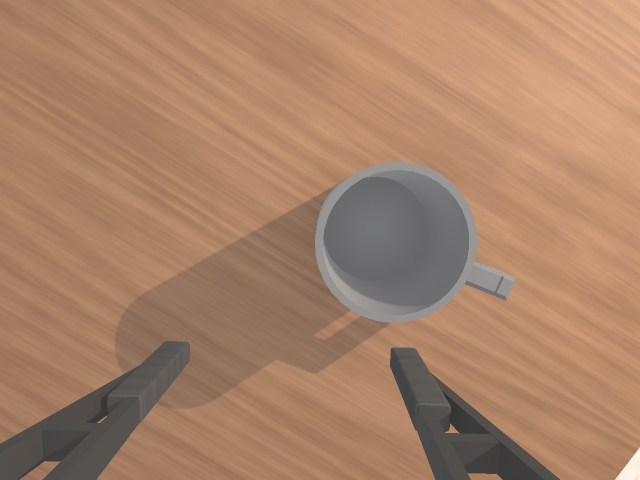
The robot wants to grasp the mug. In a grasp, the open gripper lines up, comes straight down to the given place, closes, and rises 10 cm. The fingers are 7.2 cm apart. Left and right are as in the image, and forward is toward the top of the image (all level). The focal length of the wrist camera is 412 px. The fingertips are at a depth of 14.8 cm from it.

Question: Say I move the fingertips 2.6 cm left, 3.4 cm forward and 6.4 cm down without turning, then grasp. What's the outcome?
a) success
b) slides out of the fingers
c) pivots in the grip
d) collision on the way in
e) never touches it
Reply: d
